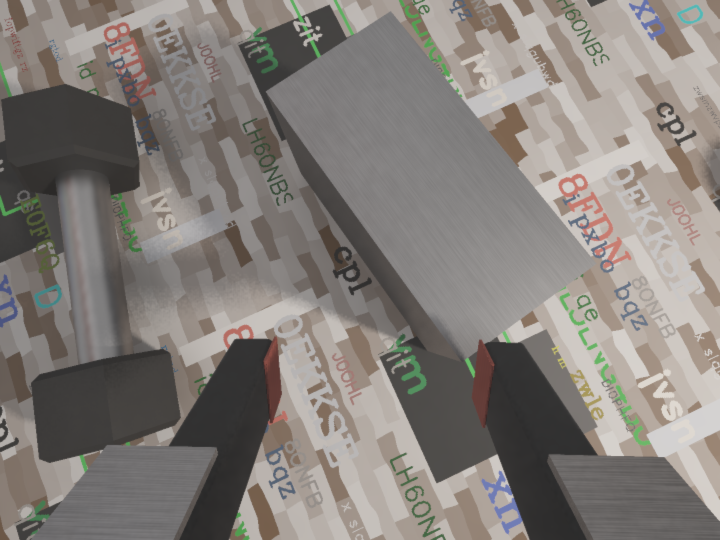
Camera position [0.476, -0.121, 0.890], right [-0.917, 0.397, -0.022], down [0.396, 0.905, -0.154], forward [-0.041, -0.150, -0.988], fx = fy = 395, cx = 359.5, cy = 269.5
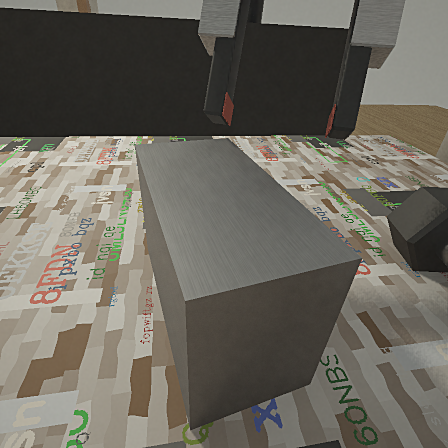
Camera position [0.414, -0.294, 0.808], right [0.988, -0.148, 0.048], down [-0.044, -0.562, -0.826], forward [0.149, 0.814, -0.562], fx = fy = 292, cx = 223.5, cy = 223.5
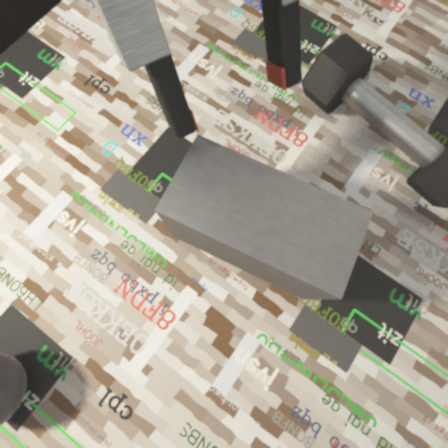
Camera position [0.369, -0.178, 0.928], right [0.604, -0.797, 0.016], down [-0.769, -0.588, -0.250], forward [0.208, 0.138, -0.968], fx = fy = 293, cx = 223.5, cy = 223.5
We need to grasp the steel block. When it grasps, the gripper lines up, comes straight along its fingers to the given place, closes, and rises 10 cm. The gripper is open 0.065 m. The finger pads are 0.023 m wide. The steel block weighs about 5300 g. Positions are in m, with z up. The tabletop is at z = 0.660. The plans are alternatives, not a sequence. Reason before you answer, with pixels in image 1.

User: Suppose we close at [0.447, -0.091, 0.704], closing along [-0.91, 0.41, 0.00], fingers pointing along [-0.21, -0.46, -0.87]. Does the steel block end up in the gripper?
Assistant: Open fingertips: [380, 365] and [523, 368]
Their height above the table: 0.044 m
Way in: clear.
The fingers overlap it by 0.008 m from their tips.
They meet a corner or a slope.
That's too steep for friction to hold.
Answer: No.

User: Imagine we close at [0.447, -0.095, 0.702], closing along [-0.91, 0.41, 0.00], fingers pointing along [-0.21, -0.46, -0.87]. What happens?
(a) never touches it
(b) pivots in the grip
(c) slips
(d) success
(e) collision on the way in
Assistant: Open fingertips: [377, 359] and [518, 361]
Their height above the table: 0.042 m
Way in: clear.
The fingers overlap it by 0.012 m from their tips.
They meet a corner or a slope.
That's too steep for friction to hold.
Answer: c
